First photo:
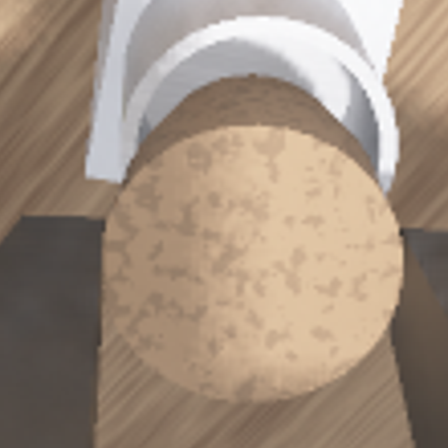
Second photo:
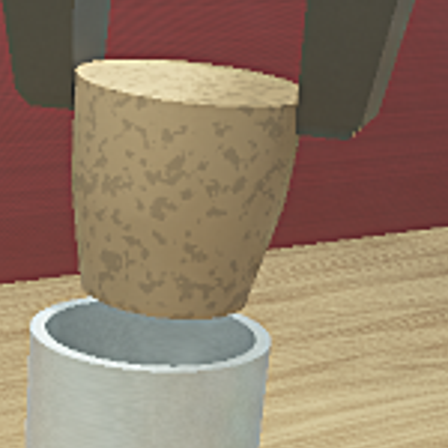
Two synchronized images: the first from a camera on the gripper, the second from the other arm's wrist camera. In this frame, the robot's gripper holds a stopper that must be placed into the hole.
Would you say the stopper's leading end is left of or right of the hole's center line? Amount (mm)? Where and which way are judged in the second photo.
Right, 1.2 mm
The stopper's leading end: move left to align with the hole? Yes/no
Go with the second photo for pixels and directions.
Yes
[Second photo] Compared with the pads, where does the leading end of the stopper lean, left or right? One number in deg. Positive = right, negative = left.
-3
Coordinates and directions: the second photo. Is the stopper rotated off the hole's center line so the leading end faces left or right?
Left
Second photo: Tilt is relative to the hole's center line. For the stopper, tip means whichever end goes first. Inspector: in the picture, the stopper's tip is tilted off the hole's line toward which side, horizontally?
Left
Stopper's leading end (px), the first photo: (249, 167)
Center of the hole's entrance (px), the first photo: (259, 151)
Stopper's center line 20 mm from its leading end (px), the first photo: (251, 248)
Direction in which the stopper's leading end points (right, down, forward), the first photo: [0.07, -0.42, 0.90]
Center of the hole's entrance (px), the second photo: (150, 330)
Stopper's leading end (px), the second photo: (163, 291)
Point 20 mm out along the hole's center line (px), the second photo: (163, 164)
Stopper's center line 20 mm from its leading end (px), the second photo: (186, 121)
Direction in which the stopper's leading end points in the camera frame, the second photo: [-0.08, 0.90, 0.42]
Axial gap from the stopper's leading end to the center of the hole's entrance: 5.1 mm
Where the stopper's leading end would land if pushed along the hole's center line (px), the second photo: (159, 332)
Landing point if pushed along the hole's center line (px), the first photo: (246, 149)
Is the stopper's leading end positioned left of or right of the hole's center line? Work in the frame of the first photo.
Left
